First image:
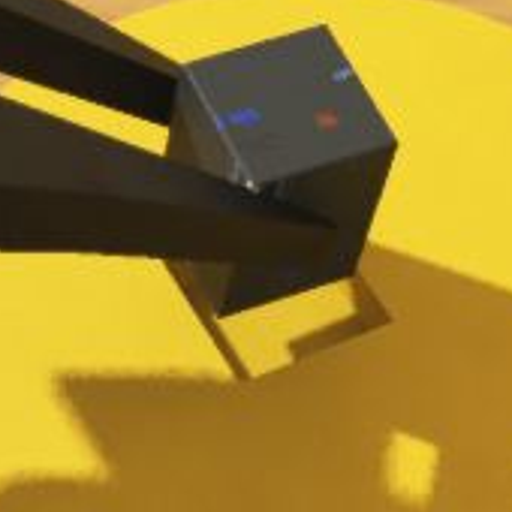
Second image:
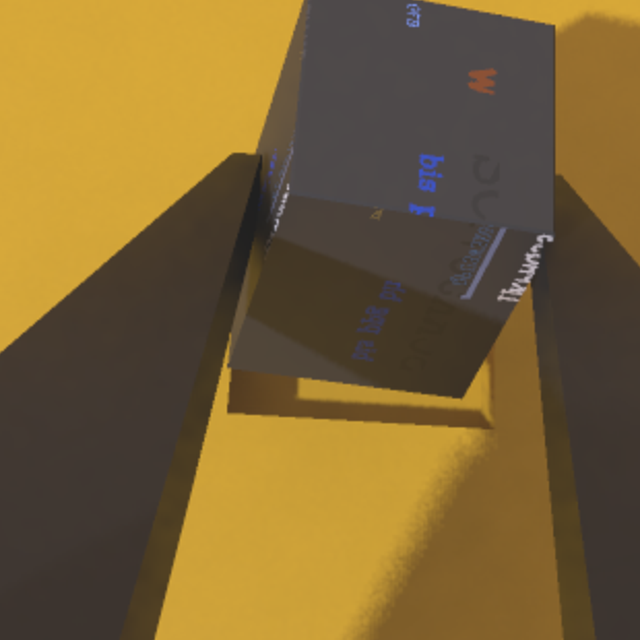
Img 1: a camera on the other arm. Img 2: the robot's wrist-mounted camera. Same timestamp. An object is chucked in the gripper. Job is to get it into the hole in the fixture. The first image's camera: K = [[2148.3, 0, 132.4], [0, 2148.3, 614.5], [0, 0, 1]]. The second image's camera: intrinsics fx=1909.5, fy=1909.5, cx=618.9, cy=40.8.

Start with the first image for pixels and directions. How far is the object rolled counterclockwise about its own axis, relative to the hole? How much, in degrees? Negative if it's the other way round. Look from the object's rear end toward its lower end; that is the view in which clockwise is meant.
-1.4
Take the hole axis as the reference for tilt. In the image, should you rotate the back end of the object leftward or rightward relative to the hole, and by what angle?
Leftward, 6.4°
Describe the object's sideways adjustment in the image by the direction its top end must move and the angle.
Left, 6.4°
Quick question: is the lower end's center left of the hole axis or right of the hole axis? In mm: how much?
4.0 mm left
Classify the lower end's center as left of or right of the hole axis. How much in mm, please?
4.0 mm left
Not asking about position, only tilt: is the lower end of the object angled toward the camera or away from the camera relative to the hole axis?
Away
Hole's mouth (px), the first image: x=276, y=289
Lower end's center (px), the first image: x=253, y=240
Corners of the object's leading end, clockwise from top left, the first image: x=154, y=203, x=287, y=163, x=353, y=277, x=218, y=320
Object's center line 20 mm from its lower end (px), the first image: x=276, y=154
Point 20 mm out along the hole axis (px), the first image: x=284, y=201
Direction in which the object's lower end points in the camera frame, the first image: [-0.11, 0.45, 0.89]
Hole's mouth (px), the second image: x=368, y=300
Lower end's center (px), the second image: x=353, y=281
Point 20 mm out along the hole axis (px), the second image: x=391, y=209
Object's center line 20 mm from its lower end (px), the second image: x=400, y=172
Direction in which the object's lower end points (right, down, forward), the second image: [-0.31, 0.59, 0.75]
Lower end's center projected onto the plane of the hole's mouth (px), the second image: x=343, y=327
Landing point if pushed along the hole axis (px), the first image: x=250, y=285
